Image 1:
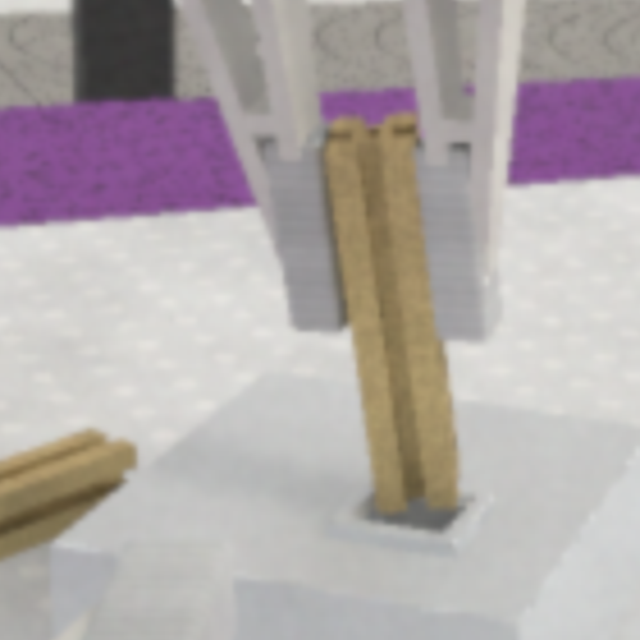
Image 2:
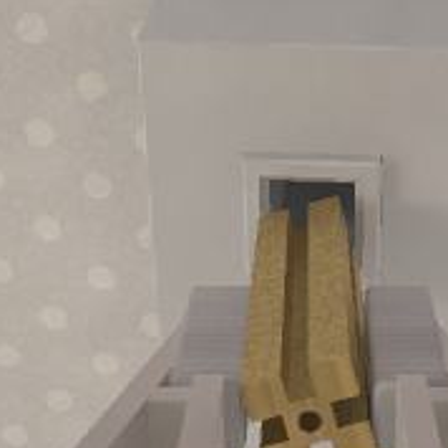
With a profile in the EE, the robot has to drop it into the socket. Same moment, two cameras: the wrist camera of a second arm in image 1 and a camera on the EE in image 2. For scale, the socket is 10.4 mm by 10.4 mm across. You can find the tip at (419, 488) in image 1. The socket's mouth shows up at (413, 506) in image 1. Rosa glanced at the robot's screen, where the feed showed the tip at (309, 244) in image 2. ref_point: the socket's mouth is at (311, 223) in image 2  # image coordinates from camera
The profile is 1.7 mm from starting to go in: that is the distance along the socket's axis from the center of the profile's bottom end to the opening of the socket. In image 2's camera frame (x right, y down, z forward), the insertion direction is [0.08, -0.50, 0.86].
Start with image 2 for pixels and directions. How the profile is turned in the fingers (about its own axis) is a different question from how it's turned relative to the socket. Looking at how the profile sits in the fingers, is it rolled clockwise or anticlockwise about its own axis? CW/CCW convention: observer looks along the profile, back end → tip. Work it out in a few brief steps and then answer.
Across its tip, its midline runs from (270, 254) to (349, 233)
Square in the fingers, that would run from (268, 244) to (350, 244)
So it's rolled about 16° anticlockwise
=> Anticlockwise

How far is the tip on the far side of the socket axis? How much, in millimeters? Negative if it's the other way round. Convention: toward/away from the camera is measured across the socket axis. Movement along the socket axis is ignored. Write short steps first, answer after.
Image 2: tip at (309, 244), socket at (311, 223)
Image 1: tip at (419, 488), socket at (413, 506)
Let g be the gap along the axis, d the offset away from image 2's camera, and s the offset to the right in image 2
s ≈ 0.2 mm
In image 2 it looks 2.6 mm out along the axis: 0.5 g + 0.86 d = 2.6
In image 1 it looks 2.3 mm out along the axis: 0.92 g + 0.35 d + 0.17 s = 2.3
Solving: g = 1.7 mm, d = 2.0 mm
=> 2.0

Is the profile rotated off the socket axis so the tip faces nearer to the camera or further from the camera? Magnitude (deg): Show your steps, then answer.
If it were straight, the profile would be seen about 31° from end-on
It's seen about 19° from end-on
Its back end leans 31 - 19 = 12° nearer to the camera, so its tip points further from the camera
=> Further, 12°

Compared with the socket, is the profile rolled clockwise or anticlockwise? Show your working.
Across its tip, its midline runs from (270, 254) to (349, 233)
Matched to the socket, that would run from (268, 244) to (350, 244)
So it's rolled about 16° anticlockwise
=> Anticlockwise

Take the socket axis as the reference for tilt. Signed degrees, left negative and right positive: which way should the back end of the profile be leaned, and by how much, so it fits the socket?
-3°

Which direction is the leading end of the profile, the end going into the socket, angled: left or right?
left

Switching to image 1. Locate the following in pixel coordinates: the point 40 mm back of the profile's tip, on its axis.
(380, 198)

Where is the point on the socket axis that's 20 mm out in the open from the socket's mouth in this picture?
(417, 354)

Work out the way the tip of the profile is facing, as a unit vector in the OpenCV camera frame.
[0.09, 0.85, 0.52]

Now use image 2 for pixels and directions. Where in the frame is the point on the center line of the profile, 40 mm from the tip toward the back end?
(309, 382)

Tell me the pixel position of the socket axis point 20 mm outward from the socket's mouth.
(297, 314)

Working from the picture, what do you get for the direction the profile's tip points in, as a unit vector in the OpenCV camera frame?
[0.00, -0.31, 0.95]

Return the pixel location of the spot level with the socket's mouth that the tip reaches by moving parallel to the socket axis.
(310, 236)

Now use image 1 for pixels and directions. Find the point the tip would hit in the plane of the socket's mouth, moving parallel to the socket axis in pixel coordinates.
(419, 501)

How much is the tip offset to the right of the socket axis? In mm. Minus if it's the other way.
0.7

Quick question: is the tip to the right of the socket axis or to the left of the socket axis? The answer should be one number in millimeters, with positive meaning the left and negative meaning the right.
-0.7
